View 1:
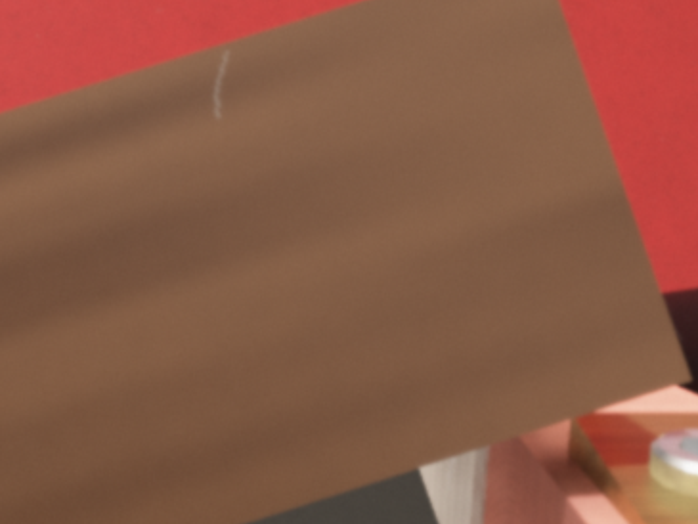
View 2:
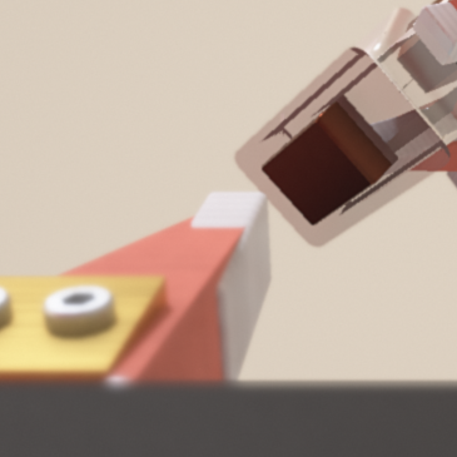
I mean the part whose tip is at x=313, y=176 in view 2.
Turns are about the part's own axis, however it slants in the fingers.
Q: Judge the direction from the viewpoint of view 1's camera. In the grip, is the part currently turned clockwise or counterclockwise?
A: counterclockwise
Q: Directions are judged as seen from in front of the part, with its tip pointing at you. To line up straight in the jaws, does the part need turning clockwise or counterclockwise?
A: counterclockwise
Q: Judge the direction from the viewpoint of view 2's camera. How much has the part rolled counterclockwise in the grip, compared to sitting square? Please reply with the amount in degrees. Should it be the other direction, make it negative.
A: -18
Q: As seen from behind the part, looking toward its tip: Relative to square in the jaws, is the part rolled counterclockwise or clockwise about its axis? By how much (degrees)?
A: counterclockwise, 18 degrees
